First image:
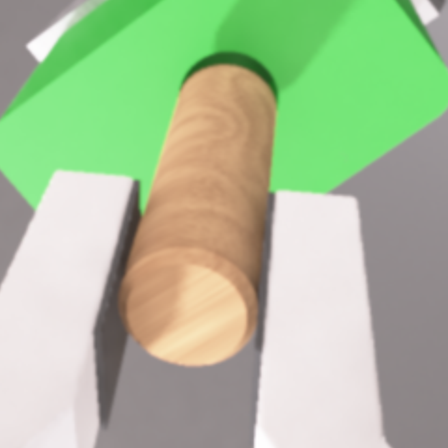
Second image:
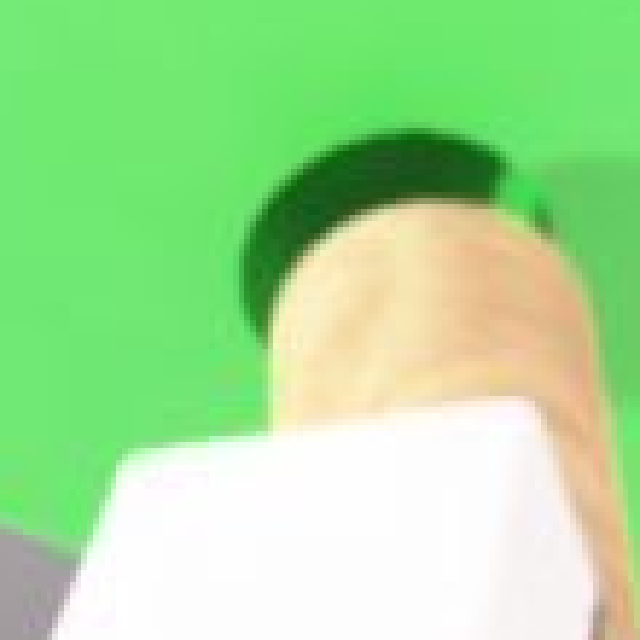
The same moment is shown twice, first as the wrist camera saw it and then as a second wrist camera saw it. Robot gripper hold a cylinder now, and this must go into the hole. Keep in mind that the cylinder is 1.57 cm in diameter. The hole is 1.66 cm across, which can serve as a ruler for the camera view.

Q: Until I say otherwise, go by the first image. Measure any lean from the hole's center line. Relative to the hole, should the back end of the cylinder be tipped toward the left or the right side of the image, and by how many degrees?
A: Toward the right side, 2 degrees
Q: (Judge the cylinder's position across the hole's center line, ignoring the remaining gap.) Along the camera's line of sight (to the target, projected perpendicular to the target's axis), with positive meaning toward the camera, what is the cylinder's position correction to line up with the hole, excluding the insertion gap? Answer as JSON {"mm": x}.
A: {"mm": -0.9}
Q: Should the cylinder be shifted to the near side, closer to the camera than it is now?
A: No
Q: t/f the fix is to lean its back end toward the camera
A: true
